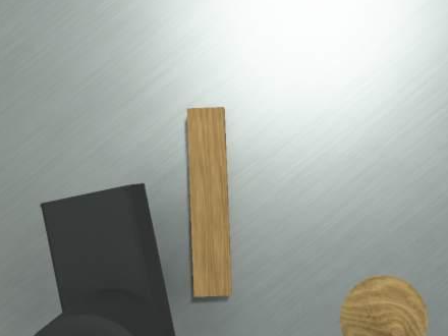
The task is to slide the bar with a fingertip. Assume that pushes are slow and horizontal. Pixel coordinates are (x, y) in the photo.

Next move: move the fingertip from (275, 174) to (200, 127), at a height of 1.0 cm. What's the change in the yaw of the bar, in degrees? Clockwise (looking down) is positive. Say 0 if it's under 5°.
-16
